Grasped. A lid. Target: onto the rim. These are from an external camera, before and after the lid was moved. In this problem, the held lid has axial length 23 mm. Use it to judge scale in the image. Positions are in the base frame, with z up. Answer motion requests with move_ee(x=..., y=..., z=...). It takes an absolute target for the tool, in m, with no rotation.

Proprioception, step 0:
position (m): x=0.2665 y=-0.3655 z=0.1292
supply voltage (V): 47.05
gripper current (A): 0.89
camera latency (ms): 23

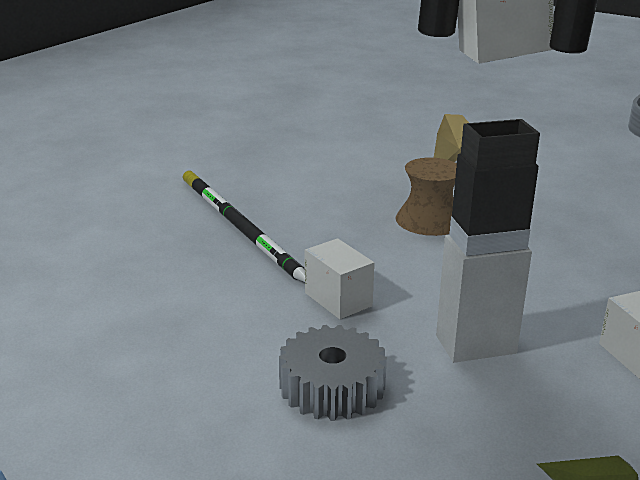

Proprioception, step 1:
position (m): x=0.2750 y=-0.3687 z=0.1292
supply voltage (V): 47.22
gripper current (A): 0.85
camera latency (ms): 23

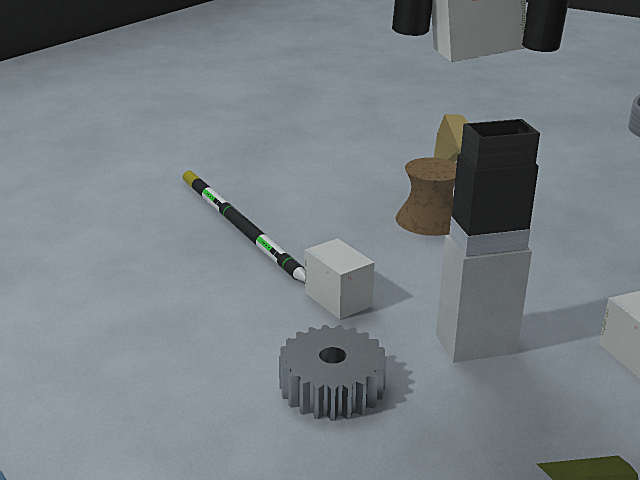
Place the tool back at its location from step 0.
move_ee(x=0.2665, y=-0.3655, z=0.1292)
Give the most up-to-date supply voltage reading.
47.22 V
